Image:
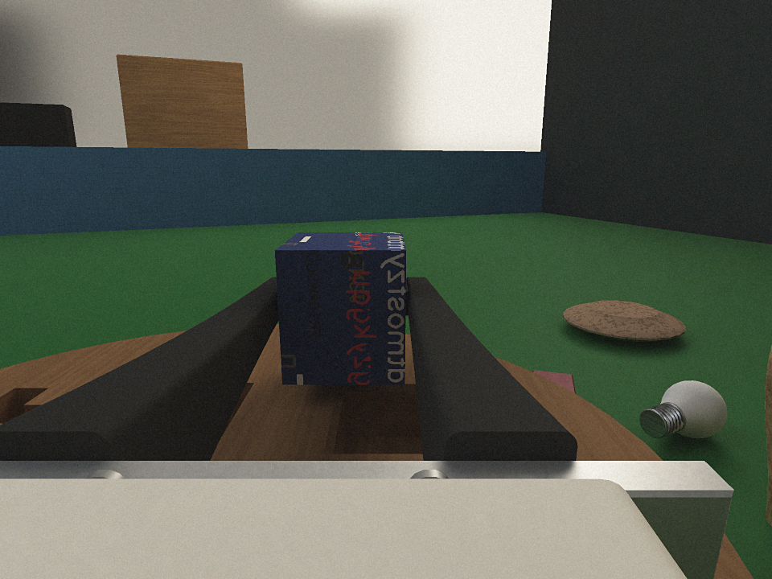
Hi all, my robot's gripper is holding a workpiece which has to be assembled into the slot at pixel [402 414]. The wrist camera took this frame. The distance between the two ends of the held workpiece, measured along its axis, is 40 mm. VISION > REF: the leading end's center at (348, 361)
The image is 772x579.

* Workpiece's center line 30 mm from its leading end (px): (346, 271)
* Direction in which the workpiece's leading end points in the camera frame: [0.00, 0.97, 0.25]
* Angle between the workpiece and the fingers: 92°
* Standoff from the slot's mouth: 0.74 cm
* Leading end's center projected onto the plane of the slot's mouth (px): (348, 381)
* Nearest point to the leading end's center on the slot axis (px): (402, 390)
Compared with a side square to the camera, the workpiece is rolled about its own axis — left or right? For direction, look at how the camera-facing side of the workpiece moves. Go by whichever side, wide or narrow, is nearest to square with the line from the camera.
Left
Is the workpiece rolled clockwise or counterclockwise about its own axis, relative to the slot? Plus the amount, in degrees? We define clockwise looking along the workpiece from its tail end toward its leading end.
0°
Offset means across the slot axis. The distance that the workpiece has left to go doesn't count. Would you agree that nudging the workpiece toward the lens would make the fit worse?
No
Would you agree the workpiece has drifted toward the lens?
No
